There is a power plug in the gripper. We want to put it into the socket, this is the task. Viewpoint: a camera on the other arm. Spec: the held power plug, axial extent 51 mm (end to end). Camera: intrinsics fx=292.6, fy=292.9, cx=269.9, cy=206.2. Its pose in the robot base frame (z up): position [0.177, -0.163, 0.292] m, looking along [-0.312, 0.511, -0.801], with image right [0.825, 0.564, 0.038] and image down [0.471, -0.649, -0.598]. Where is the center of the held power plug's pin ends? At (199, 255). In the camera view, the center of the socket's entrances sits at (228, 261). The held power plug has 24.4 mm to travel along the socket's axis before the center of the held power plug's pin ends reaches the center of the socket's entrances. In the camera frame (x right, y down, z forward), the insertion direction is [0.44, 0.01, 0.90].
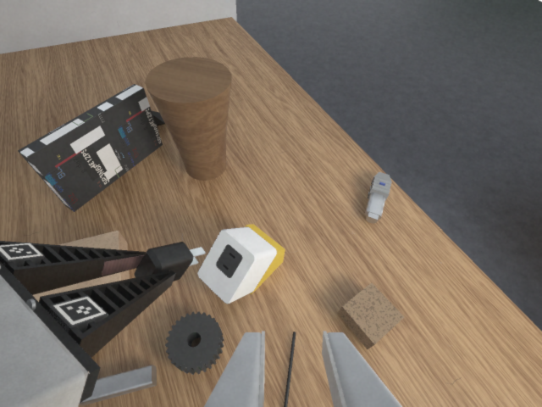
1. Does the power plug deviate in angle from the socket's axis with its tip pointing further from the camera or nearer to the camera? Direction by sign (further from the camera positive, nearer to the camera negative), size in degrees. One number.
-8

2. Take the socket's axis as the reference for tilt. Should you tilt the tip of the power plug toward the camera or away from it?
away

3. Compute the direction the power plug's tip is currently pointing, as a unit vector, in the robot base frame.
[0.16, 0.78, -0.60]

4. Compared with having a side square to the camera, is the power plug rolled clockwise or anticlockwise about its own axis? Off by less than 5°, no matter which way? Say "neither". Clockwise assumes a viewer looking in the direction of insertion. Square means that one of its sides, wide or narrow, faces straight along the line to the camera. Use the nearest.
anticlockwise

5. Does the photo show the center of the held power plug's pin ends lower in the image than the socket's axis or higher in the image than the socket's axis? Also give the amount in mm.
11 mm higher

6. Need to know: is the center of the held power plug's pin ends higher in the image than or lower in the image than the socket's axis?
higher

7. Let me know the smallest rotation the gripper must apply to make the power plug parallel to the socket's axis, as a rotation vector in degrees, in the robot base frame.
[-8, 3, 2]

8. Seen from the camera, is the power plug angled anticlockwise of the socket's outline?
No

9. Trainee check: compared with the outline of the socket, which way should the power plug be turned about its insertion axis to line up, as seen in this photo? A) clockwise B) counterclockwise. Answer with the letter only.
B

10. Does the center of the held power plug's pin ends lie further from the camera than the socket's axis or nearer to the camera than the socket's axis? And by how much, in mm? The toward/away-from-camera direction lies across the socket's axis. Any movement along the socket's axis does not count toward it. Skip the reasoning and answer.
10 mm further

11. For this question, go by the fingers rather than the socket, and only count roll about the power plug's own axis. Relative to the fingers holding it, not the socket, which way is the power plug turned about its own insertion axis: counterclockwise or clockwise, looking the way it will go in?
Clockwise

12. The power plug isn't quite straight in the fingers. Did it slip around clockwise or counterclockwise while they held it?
It slipped around clockwise, 21 degrees.

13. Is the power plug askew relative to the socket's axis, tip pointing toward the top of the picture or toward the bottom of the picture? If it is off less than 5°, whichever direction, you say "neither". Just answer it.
neither

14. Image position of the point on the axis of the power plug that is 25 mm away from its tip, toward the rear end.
(175, 262)

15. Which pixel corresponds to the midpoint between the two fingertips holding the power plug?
(158, 268)

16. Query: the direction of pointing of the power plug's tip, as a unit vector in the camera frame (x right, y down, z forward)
[0.55, -0.07, 0.83]

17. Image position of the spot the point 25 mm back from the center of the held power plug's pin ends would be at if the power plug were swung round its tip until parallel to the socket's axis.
(178, 259)

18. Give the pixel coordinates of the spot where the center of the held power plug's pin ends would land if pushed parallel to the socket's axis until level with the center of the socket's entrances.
(217, 251)

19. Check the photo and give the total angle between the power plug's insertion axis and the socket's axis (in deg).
9
